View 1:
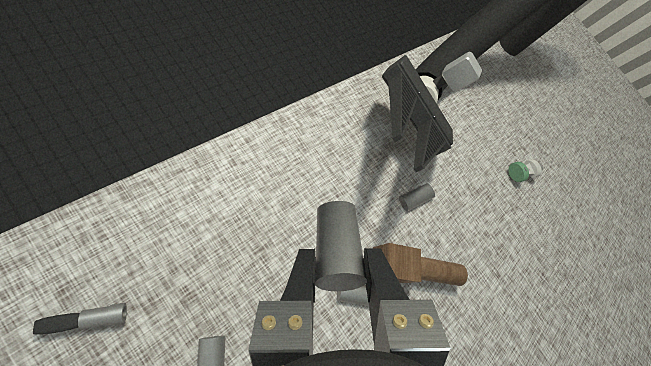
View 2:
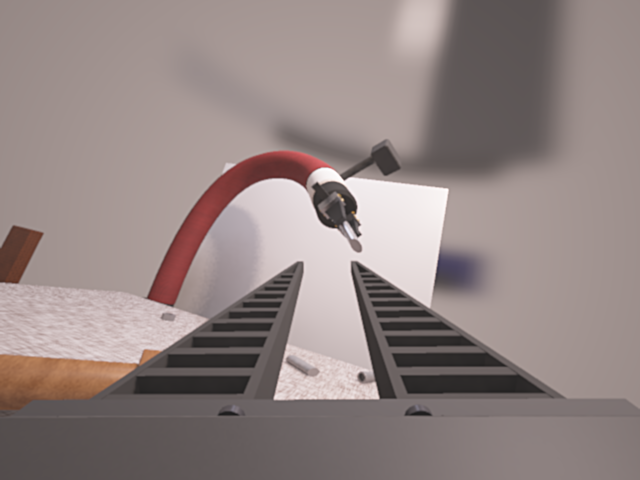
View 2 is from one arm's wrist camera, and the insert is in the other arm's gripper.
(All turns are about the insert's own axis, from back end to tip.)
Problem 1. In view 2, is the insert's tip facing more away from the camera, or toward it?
Toward
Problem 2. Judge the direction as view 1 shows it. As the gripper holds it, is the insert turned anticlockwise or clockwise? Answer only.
Anticlockwise
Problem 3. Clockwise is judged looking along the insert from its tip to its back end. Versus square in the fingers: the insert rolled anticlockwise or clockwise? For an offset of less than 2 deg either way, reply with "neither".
Clockwise
